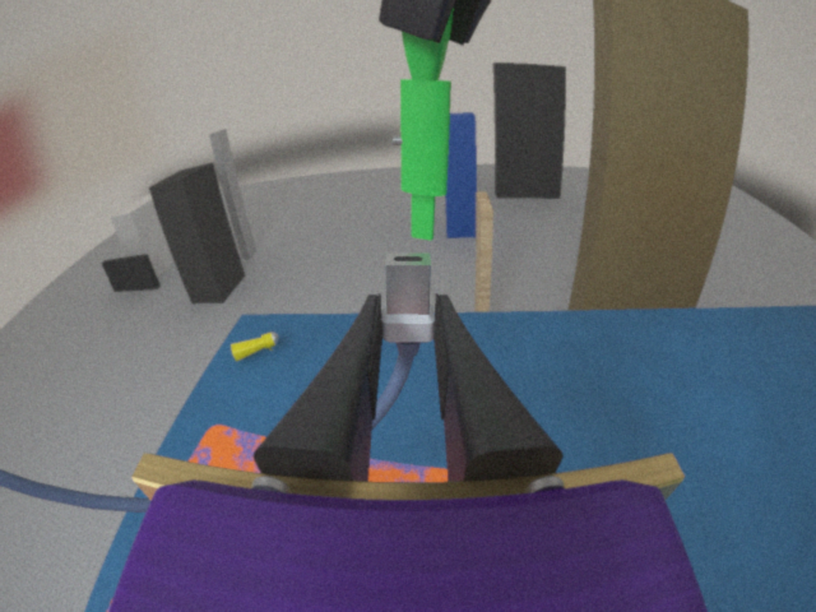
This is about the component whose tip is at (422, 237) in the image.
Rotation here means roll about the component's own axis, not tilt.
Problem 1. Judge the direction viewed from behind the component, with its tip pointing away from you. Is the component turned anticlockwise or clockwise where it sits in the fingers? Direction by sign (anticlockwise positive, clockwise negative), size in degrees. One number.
+14.0
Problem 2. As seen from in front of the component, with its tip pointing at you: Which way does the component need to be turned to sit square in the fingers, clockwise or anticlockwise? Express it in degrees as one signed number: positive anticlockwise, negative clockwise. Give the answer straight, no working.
+14.0
